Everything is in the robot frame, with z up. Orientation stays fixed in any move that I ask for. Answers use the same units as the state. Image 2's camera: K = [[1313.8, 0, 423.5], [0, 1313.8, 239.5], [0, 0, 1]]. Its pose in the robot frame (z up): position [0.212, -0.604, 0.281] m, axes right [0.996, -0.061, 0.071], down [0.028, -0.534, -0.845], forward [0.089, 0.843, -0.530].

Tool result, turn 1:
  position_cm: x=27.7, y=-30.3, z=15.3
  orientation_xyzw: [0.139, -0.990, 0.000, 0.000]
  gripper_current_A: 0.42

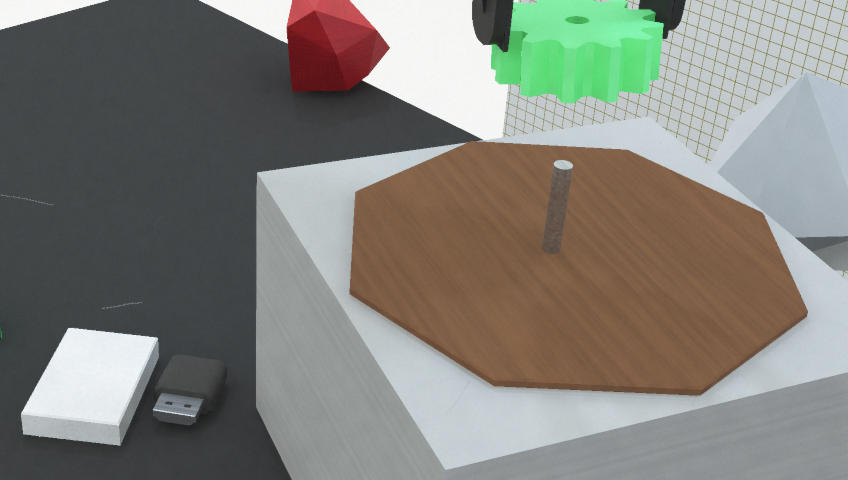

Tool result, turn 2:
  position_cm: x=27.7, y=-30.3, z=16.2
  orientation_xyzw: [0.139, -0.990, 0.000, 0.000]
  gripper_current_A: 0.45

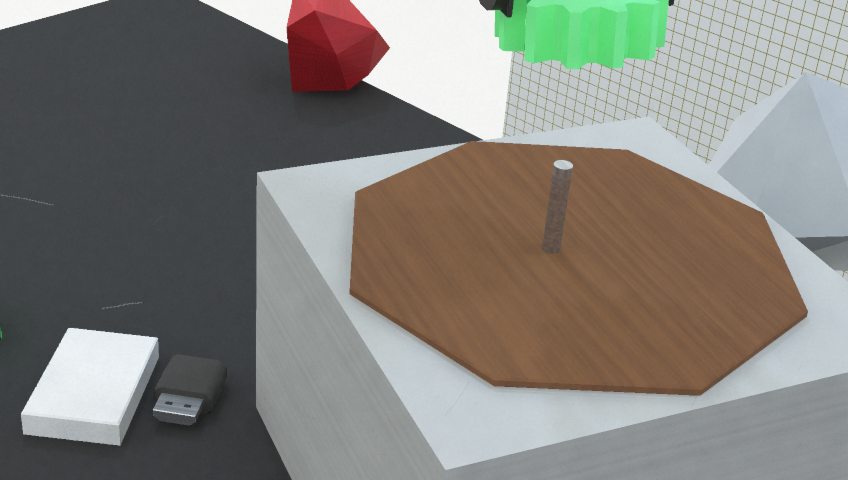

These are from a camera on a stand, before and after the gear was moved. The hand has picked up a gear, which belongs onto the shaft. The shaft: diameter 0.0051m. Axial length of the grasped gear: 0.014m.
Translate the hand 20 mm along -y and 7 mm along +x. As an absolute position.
x=28.4, y=-32.3, z=16.2

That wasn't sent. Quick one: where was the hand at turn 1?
x=27.7, y=-30.3, z=15.3
